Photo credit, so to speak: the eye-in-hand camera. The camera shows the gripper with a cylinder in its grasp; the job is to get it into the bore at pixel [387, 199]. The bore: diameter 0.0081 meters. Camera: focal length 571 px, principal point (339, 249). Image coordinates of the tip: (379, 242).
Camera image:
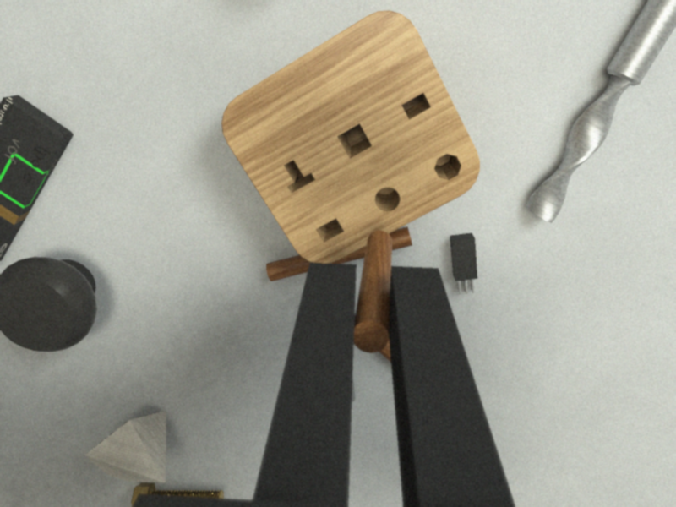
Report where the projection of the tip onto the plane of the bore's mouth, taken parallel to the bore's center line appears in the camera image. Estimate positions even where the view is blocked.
(378, 222)
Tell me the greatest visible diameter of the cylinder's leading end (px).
25
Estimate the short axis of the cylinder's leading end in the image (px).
24
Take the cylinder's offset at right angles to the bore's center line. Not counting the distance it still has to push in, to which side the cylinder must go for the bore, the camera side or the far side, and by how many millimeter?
To the camera side, 7.3 mm.
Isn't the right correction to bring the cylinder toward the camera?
Yes
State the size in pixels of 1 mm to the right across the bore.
3.1
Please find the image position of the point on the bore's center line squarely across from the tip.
(390, 217)
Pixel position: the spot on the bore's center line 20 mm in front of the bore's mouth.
(390, 217)
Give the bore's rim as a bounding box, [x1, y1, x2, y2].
[374, 187, 400, 211]
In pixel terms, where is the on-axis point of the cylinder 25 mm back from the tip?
(376, 275)
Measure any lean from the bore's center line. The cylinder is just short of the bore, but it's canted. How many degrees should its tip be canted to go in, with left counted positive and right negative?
+3°
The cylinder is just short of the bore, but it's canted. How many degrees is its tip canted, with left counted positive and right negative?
-3°
